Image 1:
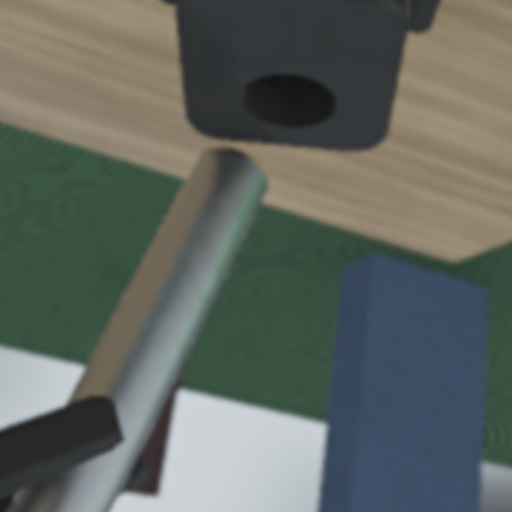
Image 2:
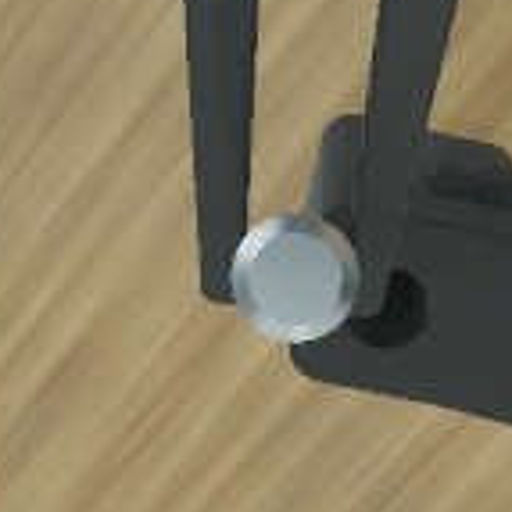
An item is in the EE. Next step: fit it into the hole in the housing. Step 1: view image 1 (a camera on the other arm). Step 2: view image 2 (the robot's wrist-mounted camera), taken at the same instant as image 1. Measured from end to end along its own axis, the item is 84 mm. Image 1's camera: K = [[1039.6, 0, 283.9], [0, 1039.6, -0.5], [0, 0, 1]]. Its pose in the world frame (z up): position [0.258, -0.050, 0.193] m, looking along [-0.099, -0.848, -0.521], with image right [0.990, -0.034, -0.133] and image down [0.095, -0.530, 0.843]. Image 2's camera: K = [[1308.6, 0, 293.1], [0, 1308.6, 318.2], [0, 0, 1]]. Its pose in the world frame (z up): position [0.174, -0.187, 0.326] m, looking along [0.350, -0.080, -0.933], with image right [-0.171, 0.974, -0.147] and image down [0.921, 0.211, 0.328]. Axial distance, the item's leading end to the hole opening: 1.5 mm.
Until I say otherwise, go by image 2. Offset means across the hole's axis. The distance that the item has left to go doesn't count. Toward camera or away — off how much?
11.1 mm toward the camera.
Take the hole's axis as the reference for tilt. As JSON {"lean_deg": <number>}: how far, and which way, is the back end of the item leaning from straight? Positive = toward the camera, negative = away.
{"lean_deg": 18}
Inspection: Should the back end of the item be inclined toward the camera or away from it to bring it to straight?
The back end should be inclined 18° away from the camera.
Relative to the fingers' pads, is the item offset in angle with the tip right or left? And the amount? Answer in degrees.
0°
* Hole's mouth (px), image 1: [288, 101]
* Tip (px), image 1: [238, 162]
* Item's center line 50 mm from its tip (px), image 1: [83, 464]
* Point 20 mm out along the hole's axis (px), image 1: [275, 222]
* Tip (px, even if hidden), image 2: [294, 247]
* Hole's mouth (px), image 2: [386, 308]
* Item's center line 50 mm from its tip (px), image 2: [295, 262]
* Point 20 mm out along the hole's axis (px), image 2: [390, 360]
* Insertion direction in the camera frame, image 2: [0.03, -0.39, 0.92]
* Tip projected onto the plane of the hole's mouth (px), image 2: [295, 244]
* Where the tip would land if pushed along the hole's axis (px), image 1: [239, 154]
